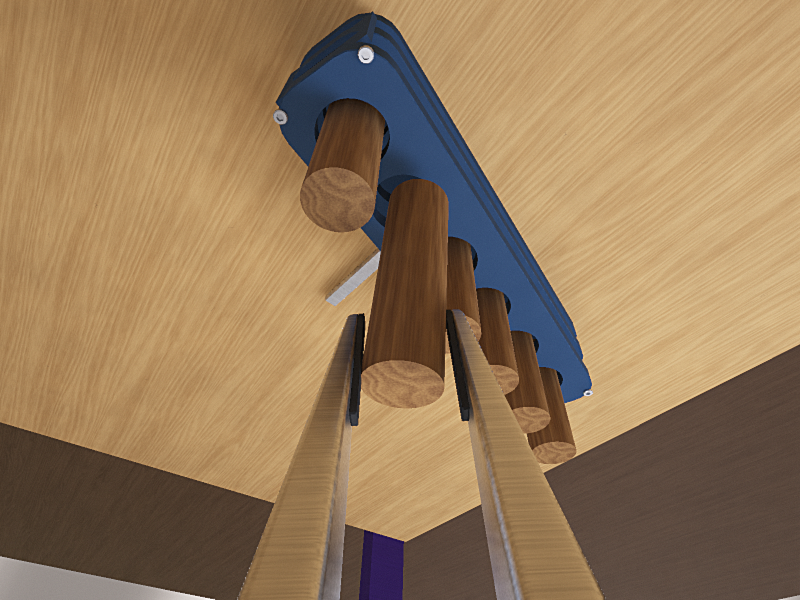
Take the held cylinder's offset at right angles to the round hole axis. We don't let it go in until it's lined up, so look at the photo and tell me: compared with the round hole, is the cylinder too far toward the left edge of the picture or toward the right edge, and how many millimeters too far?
Toward the right edge, 6 mm

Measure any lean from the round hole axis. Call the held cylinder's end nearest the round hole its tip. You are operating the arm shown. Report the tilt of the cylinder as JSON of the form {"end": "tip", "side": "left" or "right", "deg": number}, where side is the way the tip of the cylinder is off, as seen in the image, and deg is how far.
{"end": "tip", "side": "right", "deg": 3}

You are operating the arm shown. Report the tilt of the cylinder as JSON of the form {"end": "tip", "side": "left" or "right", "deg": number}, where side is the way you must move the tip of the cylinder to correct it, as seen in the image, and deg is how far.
{"end": "tip", "side": "left", "deg": 3}

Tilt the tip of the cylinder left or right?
Left

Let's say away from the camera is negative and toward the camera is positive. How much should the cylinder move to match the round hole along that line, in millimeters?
-8 mm

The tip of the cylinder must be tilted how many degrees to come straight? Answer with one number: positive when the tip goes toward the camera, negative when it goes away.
-3°
